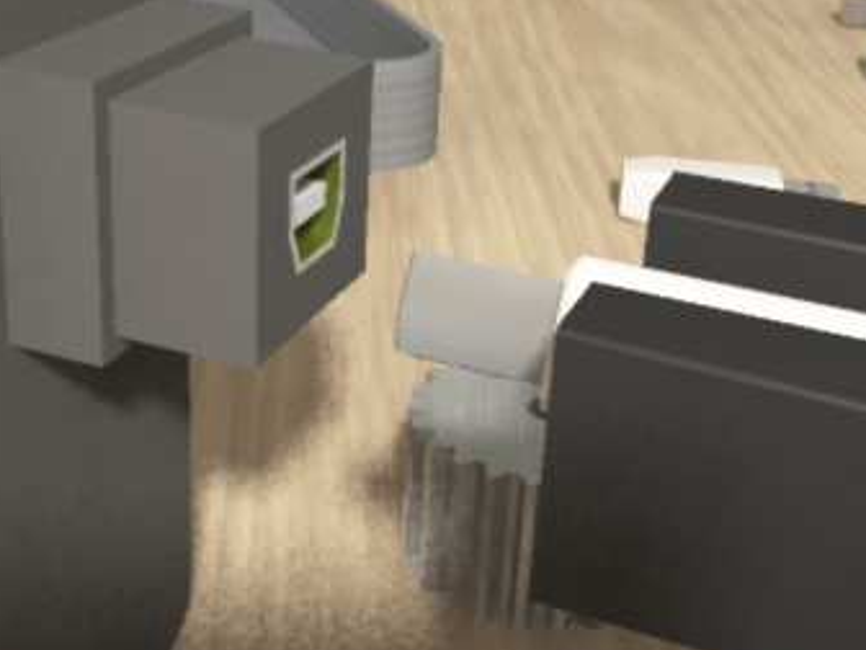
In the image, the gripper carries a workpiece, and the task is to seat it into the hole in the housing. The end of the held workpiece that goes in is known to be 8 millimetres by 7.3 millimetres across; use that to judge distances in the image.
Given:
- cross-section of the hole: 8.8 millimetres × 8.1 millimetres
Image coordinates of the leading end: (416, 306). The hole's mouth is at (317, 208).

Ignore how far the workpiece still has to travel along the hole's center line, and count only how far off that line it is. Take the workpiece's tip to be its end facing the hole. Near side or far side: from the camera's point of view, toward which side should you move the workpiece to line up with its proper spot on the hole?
Far side
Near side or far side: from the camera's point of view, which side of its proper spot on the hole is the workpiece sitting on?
Near side
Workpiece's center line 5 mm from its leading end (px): (479, 320)
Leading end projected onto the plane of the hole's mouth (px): (228, 264)
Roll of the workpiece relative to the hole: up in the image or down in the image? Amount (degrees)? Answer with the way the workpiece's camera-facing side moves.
Up, 32°
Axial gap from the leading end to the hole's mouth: 15.5 mm
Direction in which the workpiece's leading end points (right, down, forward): [-0.95, -0.19, 0.23]
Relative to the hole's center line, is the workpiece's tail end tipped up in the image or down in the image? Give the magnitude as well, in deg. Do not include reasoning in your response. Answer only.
0°
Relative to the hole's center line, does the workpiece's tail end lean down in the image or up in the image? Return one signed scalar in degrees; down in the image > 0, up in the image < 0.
0
